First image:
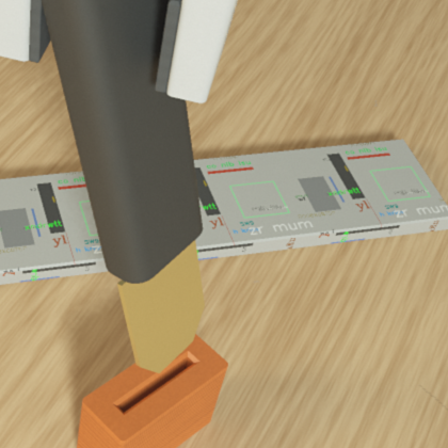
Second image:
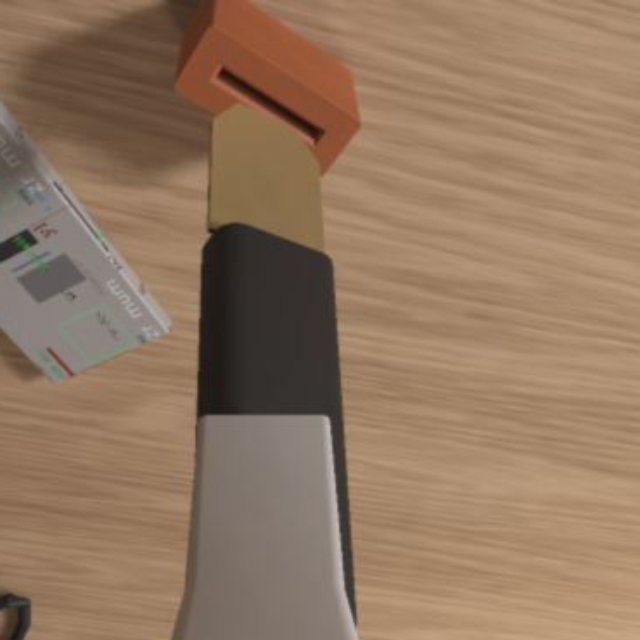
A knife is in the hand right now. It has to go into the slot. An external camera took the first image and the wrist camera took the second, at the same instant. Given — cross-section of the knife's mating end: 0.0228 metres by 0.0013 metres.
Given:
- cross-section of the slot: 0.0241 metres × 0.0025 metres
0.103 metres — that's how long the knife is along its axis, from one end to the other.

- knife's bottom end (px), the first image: x=175, y=356
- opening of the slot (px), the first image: x=157, y=381
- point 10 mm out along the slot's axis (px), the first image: x=162, y=357
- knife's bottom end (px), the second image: x=265, y=115
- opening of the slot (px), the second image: x=269, y=106
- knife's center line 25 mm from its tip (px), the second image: x=267, y=210
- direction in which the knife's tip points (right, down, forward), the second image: [-0.01, -0.85, 0.53]
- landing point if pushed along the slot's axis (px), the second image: x=265, y=92
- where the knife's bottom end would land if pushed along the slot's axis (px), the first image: x=169, y=382
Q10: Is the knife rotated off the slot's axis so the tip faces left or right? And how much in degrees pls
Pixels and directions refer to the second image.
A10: 0 degrees
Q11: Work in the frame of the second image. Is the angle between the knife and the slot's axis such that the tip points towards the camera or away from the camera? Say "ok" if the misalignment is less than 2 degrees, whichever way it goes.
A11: towards
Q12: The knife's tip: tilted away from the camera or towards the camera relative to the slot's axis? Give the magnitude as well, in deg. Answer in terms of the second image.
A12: 15 degrees towards
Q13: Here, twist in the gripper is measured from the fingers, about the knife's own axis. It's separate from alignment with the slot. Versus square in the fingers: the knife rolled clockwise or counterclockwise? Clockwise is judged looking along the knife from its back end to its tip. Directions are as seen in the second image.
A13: clockwise
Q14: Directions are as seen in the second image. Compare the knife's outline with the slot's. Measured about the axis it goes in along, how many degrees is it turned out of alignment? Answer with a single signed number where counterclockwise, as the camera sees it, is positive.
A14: +5 degrees
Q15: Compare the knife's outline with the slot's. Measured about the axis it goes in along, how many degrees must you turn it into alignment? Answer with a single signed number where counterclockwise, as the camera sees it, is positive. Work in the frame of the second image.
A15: -5 degrees
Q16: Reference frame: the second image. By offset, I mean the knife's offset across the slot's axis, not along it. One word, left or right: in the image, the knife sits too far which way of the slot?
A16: left
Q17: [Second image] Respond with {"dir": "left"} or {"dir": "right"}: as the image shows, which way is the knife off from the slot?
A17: {"dir": "left"}
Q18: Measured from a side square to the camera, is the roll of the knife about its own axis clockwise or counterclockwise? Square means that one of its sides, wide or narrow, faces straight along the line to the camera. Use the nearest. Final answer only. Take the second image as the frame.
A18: clockwise
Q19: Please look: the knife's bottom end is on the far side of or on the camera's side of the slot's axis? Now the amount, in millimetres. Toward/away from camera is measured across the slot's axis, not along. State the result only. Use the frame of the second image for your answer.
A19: 3 mm to the camera's side
